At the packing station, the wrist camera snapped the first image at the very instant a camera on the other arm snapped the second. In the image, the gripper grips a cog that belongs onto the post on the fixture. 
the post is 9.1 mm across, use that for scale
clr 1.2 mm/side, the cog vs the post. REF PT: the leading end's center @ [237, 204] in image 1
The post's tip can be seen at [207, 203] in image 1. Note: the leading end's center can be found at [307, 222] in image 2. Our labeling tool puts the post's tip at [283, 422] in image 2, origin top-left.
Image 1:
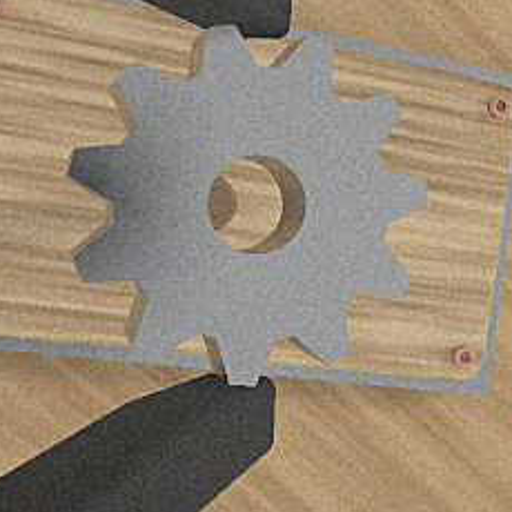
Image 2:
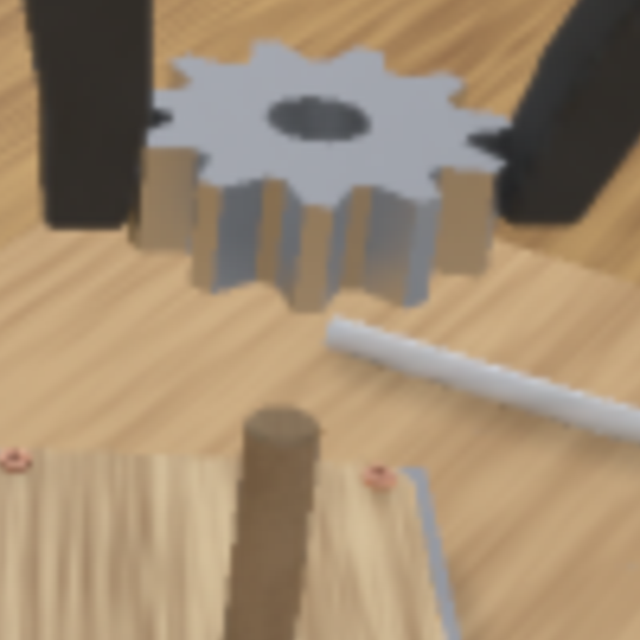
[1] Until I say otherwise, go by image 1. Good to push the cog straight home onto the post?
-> Yes. It's lined up and straight, so slide it straight on.
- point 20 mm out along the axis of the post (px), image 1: [231, 203]
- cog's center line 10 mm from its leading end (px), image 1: [253, 204]
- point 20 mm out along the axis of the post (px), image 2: [300, 270]
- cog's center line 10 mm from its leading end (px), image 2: [316, 140]
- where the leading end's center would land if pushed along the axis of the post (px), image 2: [284, 423]
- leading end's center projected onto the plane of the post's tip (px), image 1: [204, 203]
